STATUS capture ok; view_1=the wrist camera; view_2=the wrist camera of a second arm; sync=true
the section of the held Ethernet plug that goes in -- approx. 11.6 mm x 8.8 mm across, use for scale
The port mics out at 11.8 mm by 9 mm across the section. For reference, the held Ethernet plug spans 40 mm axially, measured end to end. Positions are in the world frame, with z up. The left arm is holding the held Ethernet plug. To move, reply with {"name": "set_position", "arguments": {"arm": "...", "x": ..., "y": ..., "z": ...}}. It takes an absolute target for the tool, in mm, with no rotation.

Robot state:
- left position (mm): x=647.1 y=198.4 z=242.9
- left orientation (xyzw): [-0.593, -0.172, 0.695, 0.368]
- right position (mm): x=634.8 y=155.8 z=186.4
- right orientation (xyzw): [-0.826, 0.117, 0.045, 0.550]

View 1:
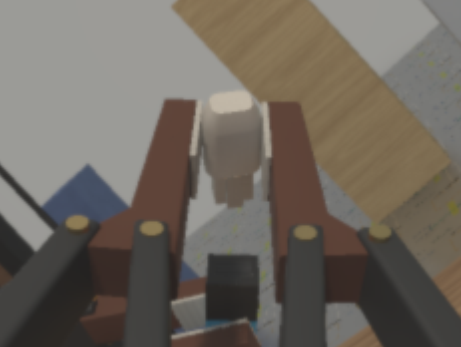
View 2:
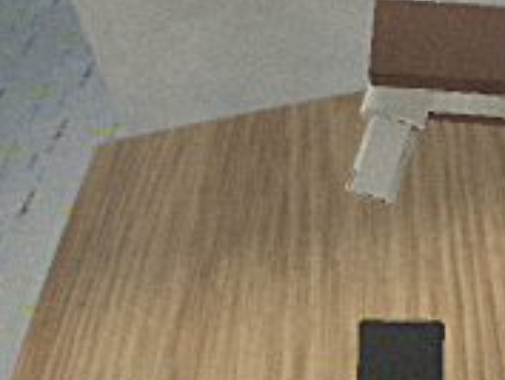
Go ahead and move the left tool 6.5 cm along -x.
{"name": "set_position", "arguments": {"arm": "left", "x": 582.1, "y": 198.4, "z": 242.9}}
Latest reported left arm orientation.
[-0.593, -0.172, 0.695, 0.368]
